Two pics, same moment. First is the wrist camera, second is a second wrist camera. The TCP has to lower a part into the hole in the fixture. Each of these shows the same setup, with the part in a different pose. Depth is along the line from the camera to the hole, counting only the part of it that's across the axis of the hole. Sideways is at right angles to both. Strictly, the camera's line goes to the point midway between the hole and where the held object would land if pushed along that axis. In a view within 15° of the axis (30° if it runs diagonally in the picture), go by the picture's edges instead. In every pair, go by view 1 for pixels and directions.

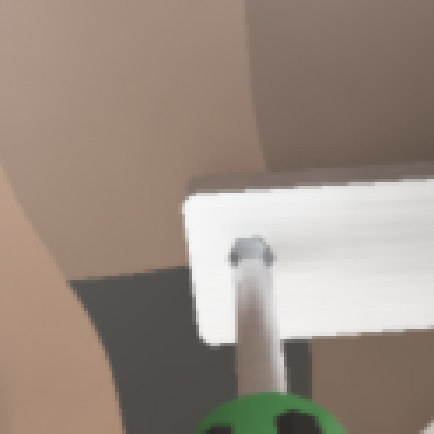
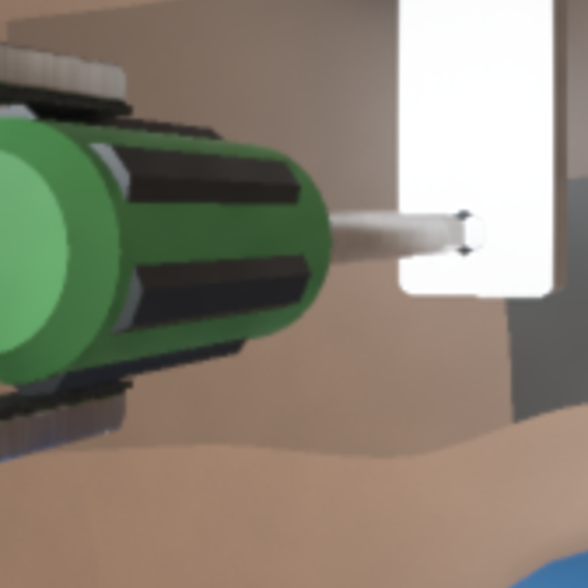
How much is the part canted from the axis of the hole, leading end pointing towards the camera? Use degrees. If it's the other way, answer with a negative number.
0
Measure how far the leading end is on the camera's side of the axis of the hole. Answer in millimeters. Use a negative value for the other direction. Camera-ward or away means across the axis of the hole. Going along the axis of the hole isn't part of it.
0
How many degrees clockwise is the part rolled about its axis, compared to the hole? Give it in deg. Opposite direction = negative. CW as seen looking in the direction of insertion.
0
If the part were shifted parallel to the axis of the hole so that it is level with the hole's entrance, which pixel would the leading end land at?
(250, 258)

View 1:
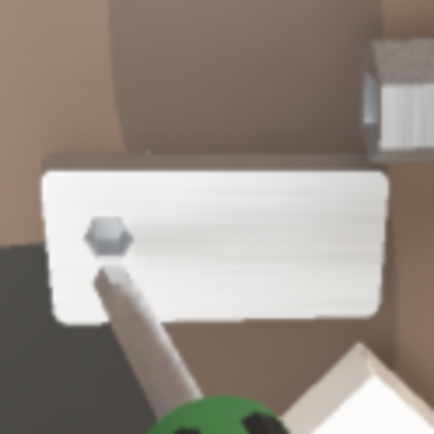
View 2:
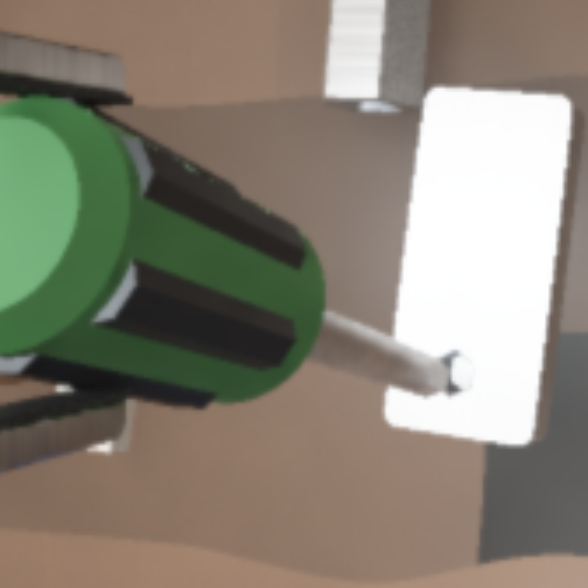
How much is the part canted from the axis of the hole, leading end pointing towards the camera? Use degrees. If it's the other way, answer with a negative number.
0
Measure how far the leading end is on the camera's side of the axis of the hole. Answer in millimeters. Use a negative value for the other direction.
-2
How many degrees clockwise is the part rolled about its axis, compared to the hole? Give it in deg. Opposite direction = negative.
2
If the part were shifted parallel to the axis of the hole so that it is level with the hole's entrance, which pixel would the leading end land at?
(108, 248)

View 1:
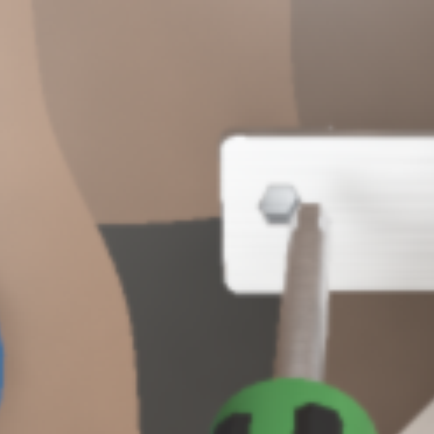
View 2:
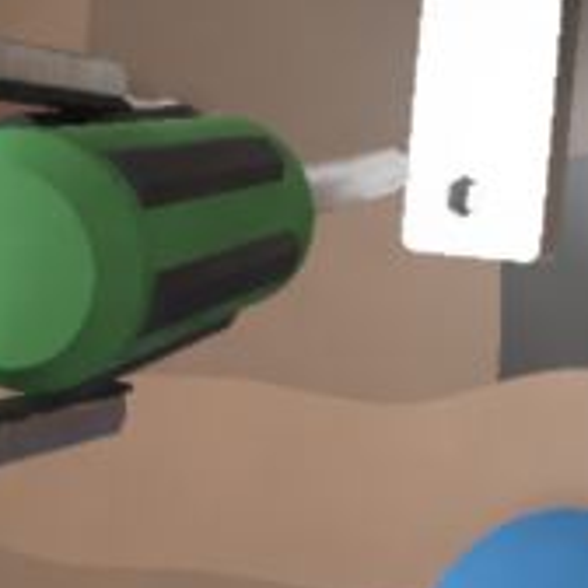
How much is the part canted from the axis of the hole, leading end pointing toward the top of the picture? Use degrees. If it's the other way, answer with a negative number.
13
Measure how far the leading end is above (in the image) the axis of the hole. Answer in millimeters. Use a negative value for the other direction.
3
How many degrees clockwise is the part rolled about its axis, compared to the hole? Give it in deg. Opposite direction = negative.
-4
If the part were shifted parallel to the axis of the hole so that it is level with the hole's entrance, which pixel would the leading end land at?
(297, 191)

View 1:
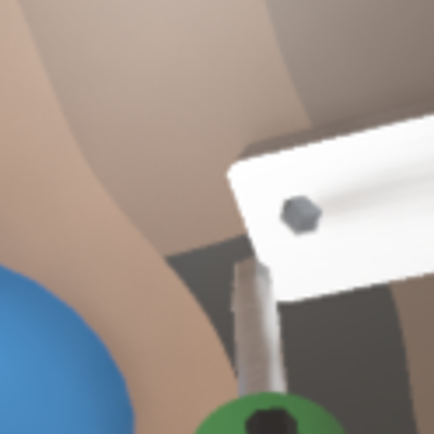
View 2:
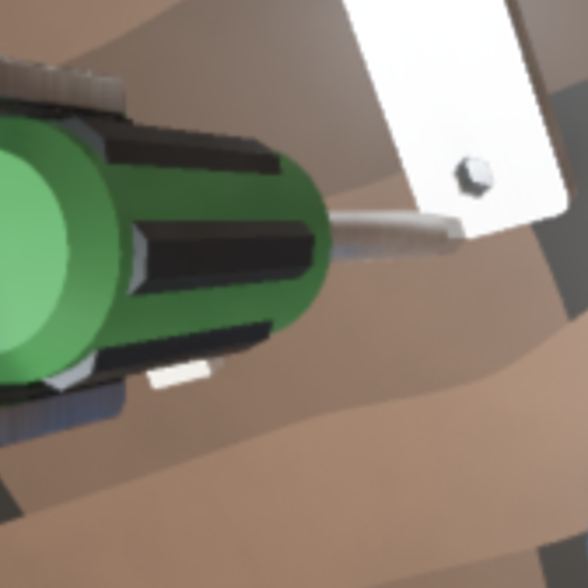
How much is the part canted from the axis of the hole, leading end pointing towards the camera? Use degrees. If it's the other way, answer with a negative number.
-11
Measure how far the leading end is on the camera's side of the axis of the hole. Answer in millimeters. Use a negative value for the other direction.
-4
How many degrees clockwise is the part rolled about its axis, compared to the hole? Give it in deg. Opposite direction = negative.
-4
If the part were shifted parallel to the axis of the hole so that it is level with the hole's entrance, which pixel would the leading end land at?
(278, 223)
